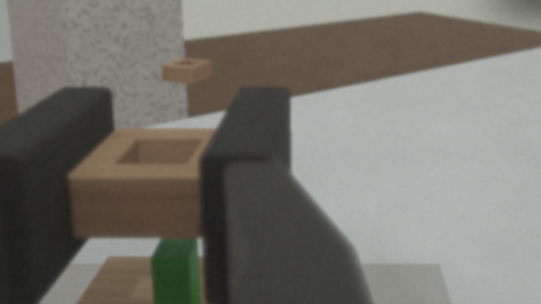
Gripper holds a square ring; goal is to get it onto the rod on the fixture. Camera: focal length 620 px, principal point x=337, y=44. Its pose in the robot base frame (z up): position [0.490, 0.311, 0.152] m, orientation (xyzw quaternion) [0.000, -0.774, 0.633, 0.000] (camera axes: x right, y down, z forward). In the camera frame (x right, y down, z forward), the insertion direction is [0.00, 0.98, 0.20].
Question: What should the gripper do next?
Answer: It's lined up and straight, so push it straight on.
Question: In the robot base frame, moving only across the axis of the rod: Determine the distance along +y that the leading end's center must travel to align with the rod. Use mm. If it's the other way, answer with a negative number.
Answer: -0.1
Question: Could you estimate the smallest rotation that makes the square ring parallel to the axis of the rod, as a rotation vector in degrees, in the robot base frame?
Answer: [0, 0, 0]
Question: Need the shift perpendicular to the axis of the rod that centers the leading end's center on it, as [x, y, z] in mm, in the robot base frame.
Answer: [-1.3, -0.1, 0.0]
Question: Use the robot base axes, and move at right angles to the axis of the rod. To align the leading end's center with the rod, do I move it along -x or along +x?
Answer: -x
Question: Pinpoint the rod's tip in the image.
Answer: x=174, y=247
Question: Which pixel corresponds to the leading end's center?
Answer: x=164, y=206
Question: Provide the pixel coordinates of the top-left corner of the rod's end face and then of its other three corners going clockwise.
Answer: x=161, y=237, x=197, y=238, x=189, y=257, x=150, y=257
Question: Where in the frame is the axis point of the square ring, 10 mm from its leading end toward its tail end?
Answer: x=161, y=151
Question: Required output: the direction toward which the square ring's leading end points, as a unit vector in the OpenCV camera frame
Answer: [0.00, 0.98, 0.20]
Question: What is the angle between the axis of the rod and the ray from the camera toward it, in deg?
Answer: 61
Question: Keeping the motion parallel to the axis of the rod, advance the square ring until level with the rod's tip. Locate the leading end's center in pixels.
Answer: x=167, y=247
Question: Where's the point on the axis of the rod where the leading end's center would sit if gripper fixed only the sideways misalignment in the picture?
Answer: x=172, y=205
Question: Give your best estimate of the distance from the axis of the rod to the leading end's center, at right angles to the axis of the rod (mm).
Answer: 1.3
